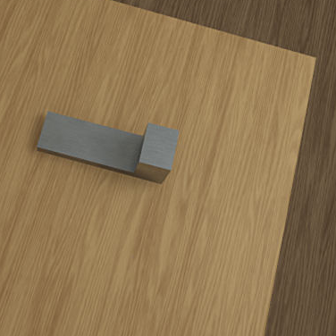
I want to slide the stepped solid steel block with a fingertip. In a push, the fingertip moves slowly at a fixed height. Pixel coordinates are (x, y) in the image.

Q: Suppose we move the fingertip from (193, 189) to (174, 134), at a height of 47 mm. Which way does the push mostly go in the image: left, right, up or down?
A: up

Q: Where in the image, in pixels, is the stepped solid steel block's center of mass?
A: (123, 149)

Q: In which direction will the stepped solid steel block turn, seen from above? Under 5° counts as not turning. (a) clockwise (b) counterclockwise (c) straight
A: b
